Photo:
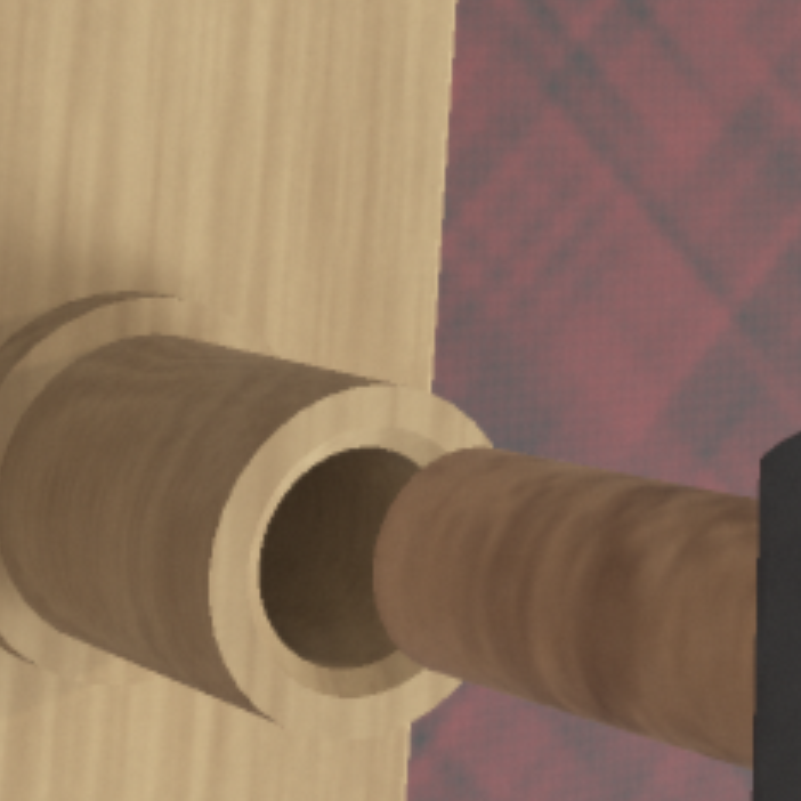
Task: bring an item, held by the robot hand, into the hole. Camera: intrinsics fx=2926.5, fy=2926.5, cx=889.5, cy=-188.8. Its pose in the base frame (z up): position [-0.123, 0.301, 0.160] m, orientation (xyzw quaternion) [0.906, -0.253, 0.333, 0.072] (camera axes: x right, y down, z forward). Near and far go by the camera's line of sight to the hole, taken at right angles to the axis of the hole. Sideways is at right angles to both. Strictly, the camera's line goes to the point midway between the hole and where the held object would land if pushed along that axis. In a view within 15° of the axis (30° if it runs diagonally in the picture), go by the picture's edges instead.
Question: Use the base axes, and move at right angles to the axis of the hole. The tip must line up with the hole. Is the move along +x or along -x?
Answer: -x
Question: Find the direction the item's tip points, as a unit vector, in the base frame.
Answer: [-0.02, -0.02, -1.00]
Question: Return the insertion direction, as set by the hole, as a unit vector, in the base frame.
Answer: [0.00, 0.00, -1.00]
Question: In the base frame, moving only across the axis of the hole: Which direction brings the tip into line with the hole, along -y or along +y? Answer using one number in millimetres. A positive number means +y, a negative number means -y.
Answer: -1.1
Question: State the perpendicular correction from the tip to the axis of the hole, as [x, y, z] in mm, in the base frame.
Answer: [-0.9, -1.1, 0.0]
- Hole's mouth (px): (368, 561)
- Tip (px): (470, 560)
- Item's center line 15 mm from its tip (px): (662, 608)
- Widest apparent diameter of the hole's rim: 229 px
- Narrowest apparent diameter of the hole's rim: 186 px
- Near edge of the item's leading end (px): (379, 531)
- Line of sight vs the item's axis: 33 degrees
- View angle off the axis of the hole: 32 degrees
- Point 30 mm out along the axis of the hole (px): (747, 680)
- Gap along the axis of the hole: 8.8 mm
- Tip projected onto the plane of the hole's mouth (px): (373, 531)
